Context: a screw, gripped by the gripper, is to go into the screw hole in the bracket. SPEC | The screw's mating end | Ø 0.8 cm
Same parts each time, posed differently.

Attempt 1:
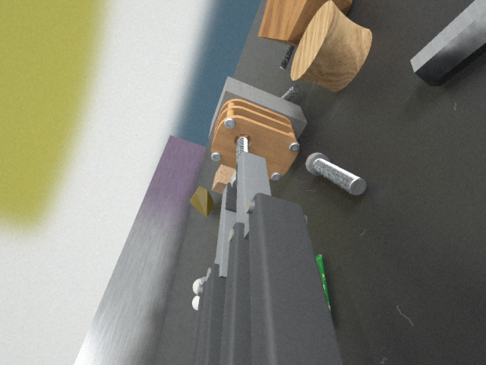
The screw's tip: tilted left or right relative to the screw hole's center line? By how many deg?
0°
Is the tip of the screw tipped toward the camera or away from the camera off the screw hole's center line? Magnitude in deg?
0°
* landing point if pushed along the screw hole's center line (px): (242, 141)
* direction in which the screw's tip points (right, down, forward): [0.00, -0.64, 0.77]

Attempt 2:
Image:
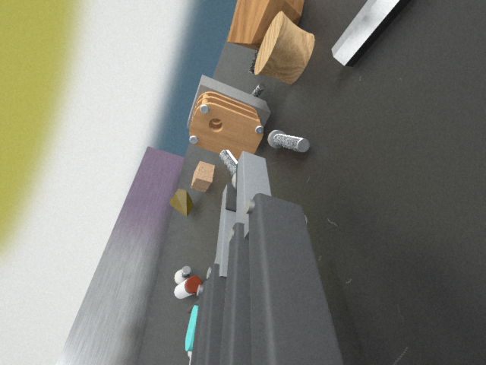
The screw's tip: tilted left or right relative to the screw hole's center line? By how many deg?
left, 13°
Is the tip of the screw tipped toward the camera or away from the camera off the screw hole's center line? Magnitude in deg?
away, 9°
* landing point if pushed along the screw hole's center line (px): (224, 130)
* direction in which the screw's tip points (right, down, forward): [-0.31, -0.44, 0.84]

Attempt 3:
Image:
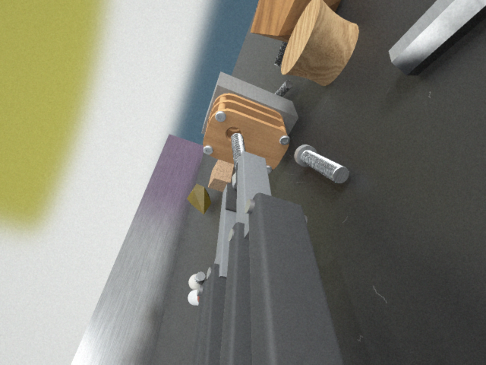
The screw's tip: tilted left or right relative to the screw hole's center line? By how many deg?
left, 6°
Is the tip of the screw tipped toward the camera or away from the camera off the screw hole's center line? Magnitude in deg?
toward, 5°
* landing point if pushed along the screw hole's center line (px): (237, 132)
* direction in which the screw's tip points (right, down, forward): [-0.11, -0.70, 0.71]

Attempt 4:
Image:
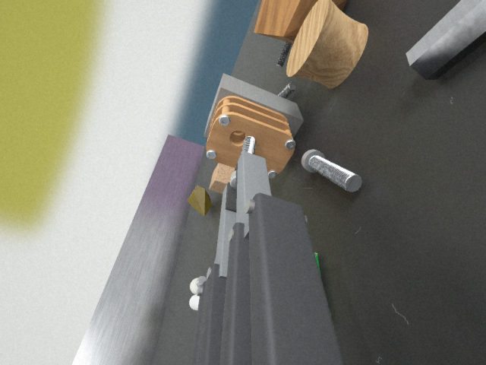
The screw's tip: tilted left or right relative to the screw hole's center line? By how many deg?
right, 8°
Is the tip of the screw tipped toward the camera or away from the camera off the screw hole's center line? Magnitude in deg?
toward, 1°
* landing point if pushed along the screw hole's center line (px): (250, 140)
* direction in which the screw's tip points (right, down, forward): [0.13, -0.65, 0.75]
